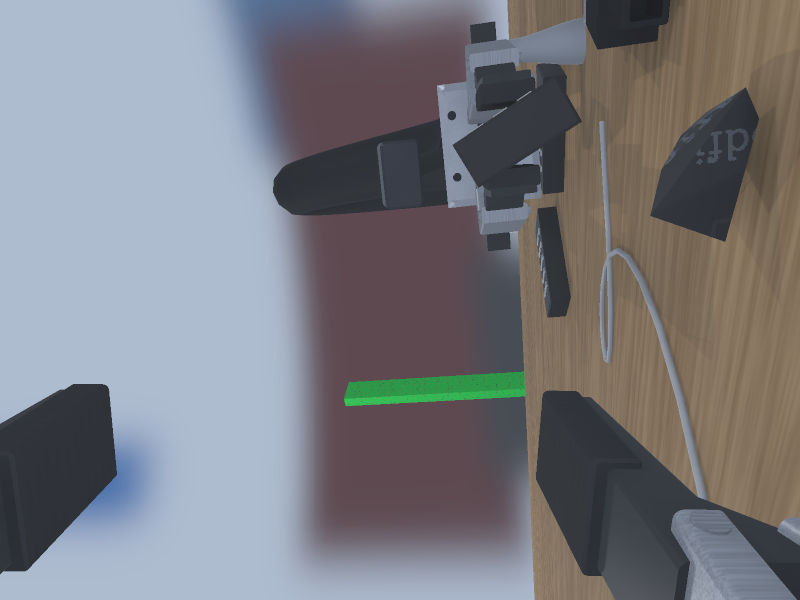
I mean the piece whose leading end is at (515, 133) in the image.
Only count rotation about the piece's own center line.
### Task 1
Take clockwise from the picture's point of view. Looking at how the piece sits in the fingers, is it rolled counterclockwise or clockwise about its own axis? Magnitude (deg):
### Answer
26.6° counterclockwise
